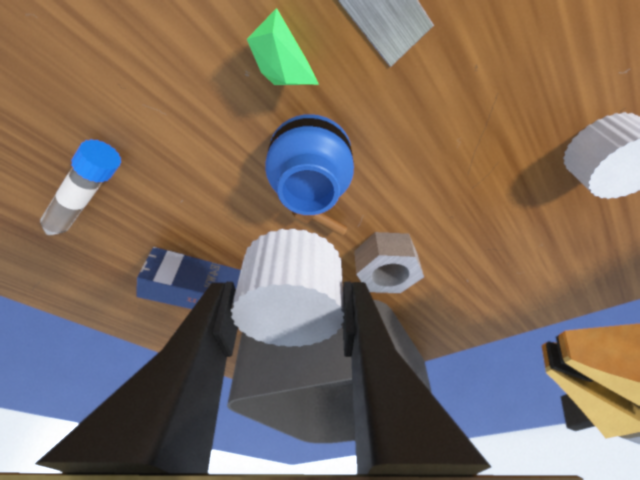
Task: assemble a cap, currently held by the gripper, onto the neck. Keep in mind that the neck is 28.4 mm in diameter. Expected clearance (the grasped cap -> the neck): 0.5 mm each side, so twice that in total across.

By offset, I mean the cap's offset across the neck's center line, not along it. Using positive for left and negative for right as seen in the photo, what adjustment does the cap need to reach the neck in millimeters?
-3.9 mm
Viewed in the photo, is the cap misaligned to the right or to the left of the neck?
Left
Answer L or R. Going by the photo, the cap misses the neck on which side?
L
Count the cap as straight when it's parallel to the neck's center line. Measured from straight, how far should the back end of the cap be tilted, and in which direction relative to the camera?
2°, away from the camera
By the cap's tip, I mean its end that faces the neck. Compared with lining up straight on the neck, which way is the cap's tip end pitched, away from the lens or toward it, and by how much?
Away from the lens, 2°
